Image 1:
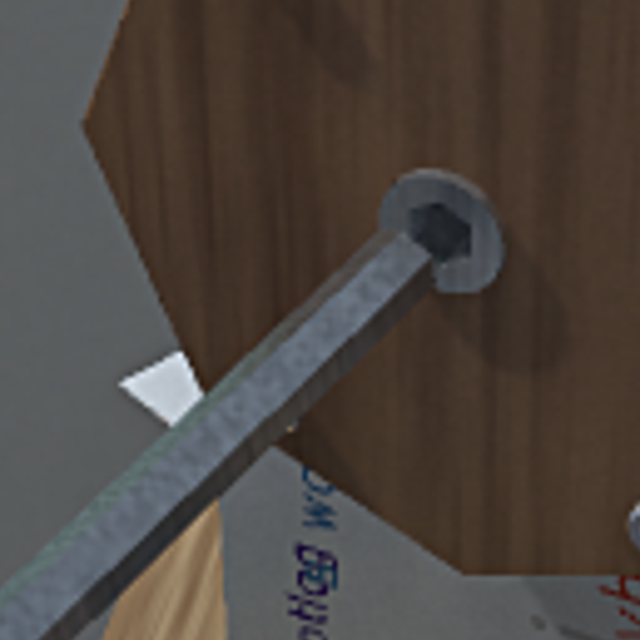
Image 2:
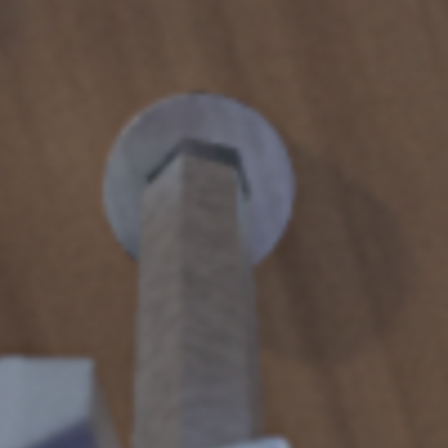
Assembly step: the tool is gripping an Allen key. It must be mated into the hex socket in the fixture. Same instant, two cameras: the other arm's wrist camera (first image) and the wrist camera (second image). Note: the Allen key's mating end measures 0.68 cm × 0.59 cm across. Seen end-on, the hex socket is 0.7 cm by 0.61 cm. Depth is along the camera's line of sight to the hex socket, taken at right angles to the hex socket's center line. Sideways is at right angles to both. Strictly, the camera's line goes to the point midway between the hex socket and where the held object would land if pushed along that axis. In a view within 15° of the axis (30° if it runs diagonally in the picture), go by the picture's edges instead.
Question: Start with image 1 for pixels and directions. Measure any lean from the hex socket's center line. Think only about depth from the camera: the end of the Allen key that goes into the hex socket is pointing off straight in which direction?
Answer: Toward the camera
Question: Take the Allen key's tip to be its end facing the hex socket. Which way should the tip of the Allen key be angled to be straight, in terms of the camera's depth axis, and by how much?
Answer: Away from the camera, 18°
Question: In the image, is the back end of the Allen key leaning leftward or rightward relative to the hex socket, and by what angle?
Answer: Leftward, 5°
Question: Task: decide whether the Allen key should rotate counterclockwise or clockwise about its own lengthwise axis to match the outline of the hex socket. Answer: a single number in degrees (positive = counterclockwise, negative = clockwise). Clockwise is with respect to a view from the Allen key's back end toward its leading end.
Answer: 0
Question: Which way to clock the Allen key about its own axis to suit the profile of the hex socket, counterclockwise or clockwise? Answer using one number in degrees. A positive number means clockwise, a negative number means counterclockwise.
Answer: 0
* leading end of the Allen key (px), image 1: x=410, y=254
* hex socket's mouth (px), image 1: x=440, y=235
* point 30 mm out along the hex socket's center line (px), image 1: x=272, y=436
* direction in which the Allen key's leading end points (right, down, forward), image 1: [0.63, -0.57, 0.53]
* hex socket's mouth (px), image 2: x=200, y=189
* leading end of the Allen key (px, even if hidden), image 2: x=196, y=201
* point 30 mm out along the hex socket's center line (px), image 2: x=309, y=265
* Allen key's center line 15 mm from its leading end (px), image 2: x=197, y=310
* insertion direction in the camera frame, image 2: [-0.17, -0.07, 0.98]
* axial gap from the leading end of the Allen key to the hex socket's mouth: 3.8 mm
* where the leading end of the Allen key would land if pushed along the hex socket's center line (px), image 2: x=185, y=193
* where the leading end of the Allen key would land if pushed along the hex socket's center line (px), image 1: x=430, y=231
